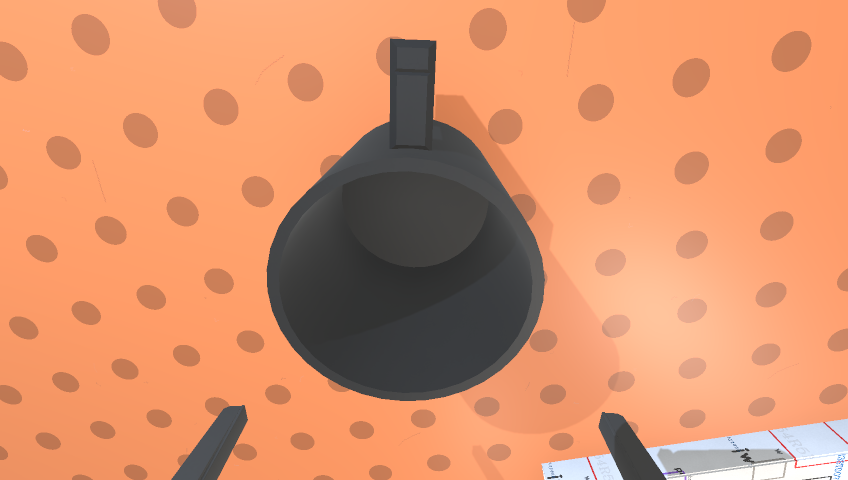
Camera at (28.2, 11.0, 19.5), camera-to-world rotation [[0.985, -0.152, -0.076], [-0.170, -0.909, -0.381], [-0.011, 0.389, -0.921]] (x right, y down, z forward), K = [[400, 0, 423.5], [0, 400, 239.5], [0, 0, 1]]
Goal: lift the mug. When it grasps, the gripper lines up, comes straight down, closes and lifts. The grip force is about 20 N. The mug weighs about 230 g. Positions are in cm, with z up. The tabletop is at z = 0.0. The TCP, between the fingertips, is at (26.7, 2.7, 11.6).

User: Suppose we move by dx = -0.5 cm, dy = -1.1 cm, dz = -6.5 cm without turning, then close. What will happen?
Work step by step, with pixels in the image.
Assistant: Open fingertips: (307, 314) and (527, 318)
Their height above the table: 5.1 cm
Way in: clear.
The fingers overlap it by 4.4 cm from their tips.
They meet a corner or a slope.
That's too steep for friction to hold.
Answer: It slips out as the fingers close.

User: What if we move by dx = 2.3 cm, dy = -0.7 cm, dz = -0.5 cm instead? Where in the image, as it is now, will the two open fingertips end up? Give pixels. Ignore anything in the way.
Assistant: (339, 406) and (675, 412)

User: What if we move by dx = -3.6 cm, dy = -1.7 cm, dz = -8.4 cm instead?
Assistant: (260, 310) and (455, 314)
